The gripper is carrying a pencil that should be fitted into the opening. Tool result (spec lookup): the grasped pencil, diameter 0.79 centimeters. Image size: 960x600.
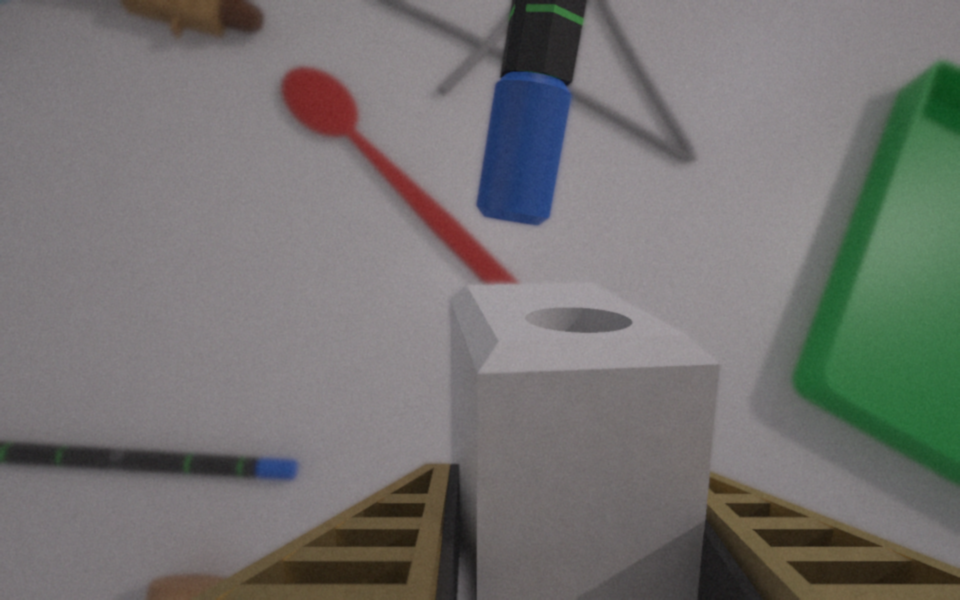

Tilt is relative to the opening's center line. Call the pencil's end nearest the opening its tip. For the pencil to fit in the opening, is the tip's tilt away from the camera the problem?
No
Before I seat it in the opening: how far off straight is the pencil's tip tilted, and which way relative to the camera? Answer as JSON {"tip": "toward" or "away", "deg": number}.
{"tip": "toward", "deg": 3}
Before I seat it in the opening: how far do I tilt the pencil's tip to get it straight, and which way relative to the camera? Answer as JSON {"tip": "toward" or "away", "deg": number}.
{"tip": "away", "deg": 3}
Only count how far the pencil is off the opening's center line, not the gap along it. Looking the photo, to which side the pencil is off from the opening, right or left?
Left
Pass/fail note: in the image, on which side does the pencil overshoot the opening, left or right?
Left
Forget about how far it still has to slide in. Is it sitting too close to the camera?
No
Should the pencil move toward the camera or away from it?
toward
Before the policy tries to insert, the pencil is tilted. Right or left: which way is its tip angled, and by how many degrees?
Left, 9 degrees
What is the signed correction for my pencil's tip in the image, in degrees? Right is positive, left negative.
9°
